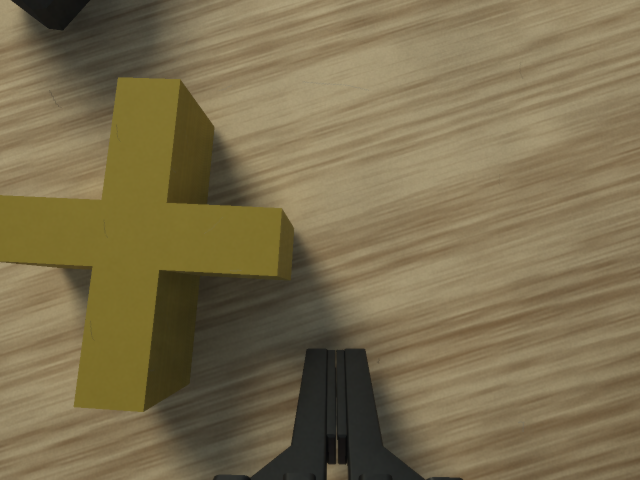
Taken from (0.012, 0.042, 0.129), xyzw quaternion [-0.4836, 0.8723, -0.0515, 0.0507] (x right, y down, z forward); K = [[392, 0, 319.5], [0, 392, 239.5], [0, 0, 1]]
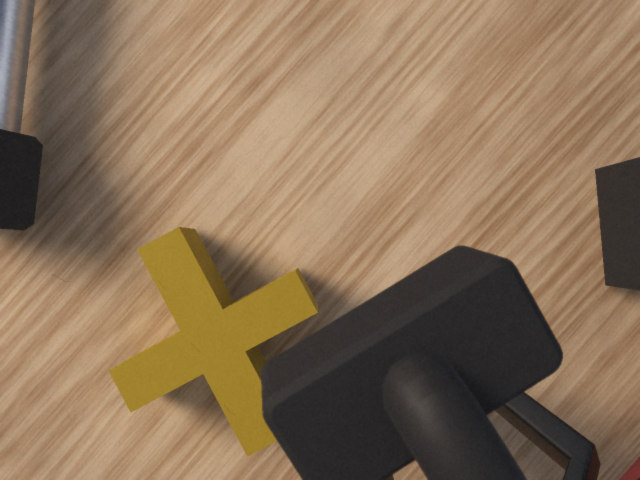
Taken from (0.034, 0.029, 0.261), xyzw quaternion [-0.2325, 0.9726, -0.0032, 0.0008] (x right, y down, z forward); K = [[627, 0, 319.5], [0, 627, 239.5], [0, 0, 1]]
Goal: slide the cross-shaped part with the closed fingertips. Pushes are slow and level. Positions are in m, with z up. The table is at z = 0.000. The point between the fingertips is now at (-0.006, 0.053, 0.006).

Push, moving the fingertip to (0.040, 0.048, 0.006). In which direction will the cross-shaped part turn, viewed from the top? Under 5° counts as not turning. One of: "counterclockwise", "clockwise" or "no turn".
counterclockwise

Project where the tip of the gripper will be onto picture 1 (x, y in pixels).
(271, 228)

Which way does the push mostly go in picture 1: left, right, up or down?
up

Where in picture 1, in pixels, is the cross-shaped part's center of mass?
(156, 242)

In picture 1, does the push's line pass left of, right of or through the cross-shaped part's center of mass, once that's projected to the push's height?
Right of it

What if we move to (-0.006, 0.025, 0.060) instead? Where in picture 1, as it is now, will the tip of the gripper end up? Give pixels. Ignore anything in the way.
(476, 329)
